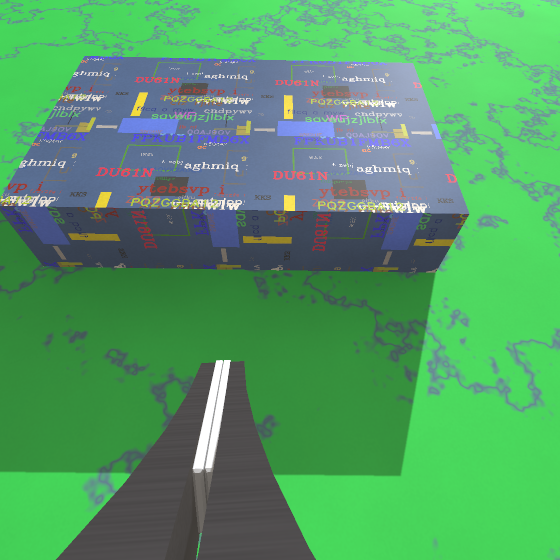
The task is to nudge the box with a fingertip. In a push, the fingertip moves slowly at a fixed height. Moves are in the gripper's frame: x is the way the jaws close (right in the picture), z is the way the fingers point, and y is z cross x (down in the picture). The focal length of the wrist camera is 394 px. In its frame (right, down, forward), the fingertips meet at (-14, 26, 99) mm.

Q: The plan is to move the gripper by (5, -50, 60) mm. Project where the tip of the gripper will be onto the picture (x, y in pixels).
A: (242, 174)

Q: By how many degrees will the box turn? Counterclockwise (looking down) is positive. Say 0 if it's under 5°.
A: 0
